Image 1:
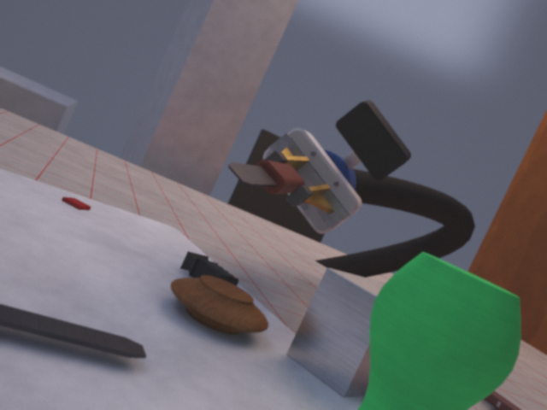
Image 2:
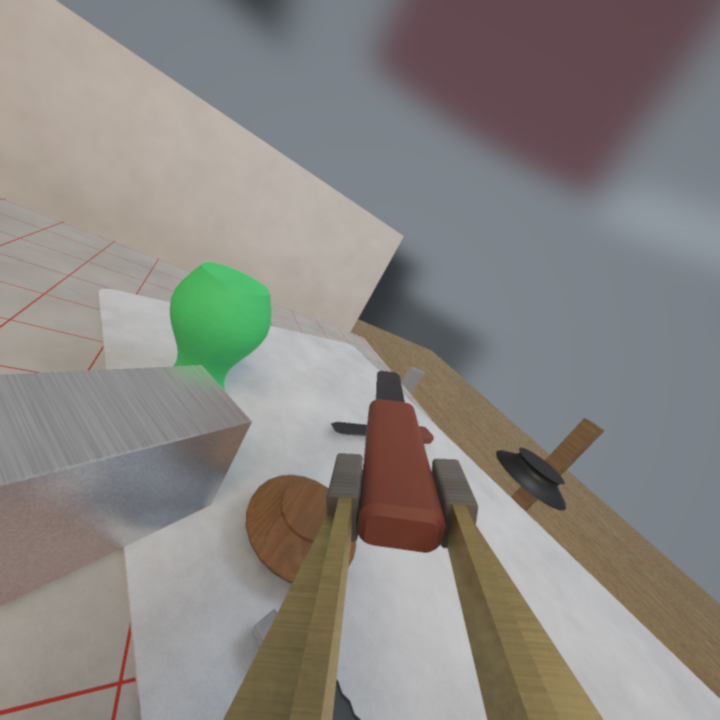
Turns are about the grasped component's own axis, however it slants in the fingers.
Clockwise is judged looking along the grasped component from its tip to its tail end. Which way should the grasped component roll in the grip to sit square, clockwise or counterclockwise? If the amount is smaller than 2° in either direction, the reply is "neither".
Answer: Clockwise
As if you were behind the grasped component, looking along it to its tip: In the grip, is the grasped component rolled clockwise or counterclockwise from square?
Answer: Clockwise
